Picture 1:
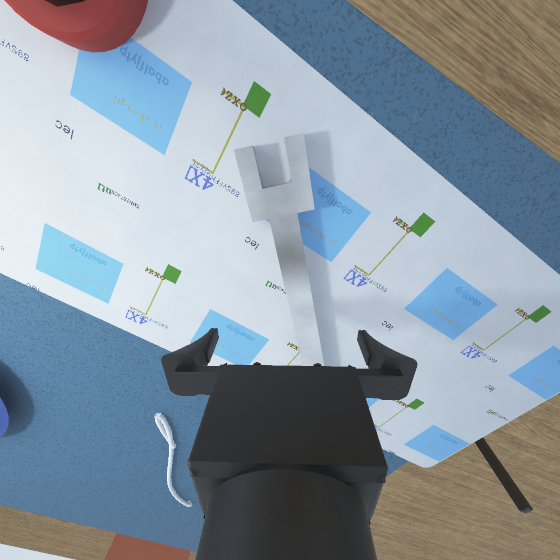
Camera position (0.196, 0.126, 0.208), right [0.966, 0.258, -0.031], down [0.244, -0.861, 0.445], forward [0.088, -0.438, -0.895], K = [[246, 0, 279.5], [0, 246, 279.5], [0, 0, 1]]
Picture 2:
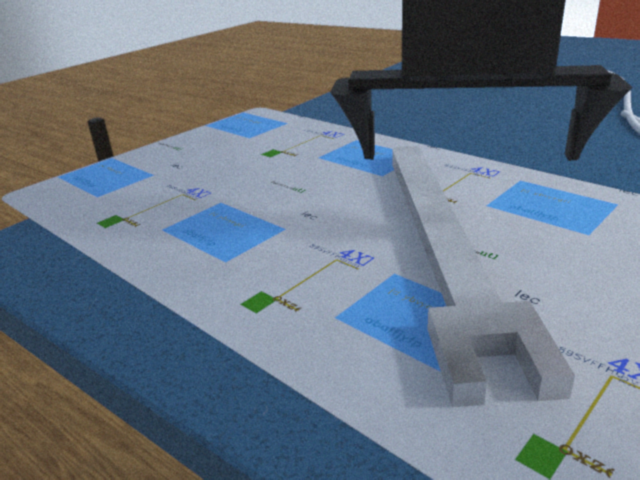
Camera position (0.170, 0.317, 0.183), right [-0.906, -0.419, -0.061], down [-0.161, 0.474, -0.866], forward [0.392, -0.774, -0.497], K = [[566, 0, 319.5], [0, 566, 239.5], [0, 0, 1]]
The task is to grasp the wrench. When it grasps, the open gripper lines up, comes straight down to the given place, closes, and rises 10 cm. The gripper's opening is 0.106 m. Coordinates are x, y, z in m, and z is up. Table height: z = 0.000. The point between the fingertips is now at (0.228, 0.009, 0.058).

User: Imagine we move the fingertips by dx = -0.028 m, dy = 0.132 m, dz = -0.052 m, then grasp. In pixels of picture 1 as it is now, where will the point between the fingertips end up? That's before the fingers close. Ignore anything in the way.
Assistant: (300, 134)

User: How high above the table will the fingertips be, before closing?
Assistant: 0.005 m

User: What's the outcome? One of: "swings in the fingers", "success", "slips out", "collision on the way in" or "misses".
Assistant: swings in the fingers

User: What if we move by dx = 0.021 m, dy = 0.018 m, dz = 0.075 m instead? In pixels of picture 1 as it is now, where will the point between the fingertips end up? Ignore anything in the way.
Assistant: (340, 416)

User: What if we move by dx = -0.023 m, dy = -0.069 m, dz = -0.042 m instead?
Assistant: (247, 353)

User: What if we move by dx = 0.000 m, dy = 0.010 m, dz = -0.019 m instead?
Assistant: (290, 309)
